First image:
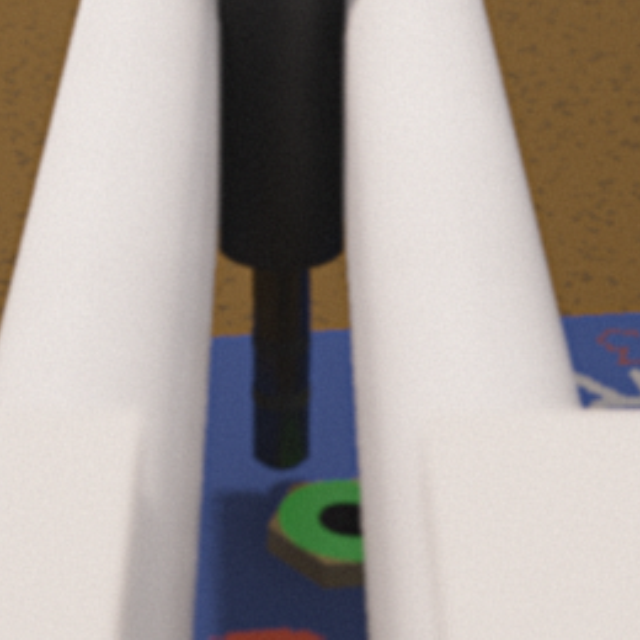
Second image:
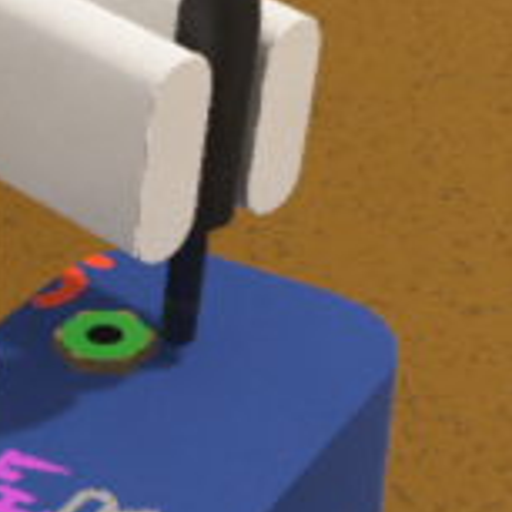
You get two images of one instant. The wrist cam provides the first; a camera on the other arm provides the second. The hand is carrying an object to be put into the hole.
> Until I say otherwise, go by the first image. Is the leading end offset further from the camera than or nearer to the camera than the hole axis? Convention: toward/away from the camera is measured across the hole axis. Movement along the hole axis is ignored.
Further
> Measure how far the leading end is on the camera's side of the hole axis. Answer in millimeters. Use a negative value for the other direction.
-5
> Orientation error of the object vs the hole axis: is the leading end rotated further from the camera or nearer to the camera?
Nearer
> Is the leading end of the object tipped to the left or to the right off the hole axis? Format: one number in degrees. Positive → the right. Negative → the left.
+3
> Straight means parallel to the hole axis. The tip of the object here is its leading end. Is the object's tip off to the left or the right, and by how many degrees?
The right, 3°
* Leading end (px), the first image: (281,461)
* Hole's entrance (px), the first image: (350,519)
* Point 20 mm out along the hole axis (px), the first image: (373,209)
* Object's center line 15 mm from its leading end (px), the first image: (281,230)
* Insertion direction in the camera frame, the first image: [-0.05, 0.93, 0.36]
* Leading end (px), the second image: (176,339)
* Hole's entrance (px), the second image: (104,334)
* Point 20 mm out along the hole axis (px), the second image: (107,147)
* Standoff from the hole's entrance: 0 mm
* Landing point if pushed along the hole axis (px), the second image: (176,341)
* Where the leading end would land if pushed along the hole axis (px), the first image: (280,464)
